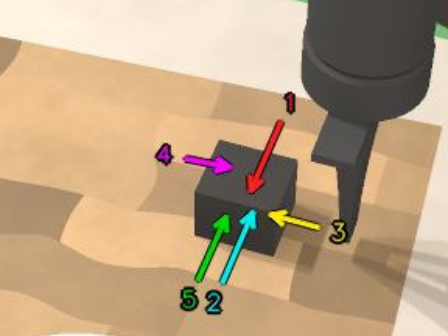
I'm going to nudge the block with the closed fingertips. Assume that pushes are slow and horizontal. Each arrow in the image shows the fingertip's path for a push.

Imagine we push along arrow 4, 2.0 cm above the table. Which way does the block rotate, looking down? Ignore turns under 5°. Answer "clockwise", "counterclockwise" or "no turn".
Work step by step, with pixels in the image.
The push goes from [186, 158] to [229, 167].
In the image, it goes mostly right.
The center of mass is at [246, 197].
The push's line passes above the center of mass.
Pushing right, above the center of mass, turns it clockwise.
Answer: clockwise
